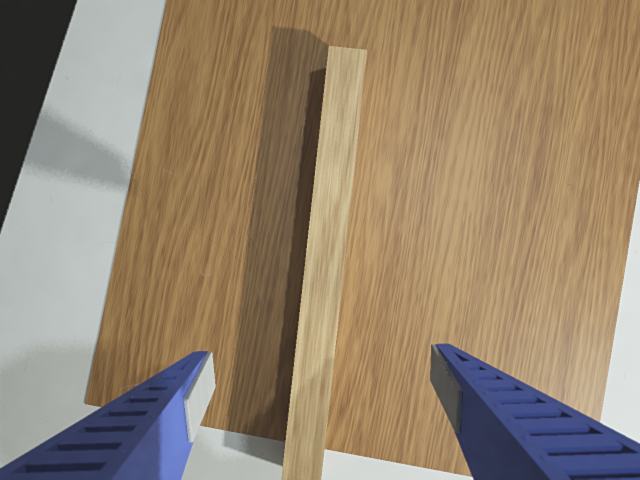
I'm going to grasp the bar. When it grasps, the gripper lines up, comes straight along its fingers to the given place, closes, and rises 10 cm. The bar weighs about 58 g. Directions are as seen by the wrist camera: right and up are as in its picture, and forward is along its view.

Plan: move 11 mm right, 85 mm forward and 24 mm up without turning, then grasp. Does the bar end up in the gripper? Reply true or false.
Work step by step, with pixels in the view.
Open fingertips: (277, 269) and (406, 265)
Their height above the table: 12 mm
Way in: clear.
The fingers overlap it by 14 mm from their tips.
Width at the pads: 20 mm
Once gripped, the pads press on it about 5° from head-on.
Weight: about 58 g
Center of mass: (323, 267)
The pads can hold that.
Answer: true

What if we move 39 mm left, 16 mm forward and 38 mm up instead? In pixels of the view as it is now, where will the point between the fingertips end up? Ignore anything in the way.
(208, 240)

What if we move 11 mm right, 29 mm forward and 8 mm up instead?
(349, 320)

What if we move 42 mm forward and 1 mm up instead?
(321, 332)

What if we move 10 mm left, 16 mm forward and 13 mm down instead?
(292, 388)

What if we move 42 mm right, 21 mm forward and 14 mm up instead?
(440, 308)

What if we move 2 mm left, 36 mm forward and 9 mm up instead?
(317, 314)

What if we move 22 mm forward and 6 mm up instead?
(321, 329)

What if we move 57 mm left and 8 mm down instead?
(134, 393)
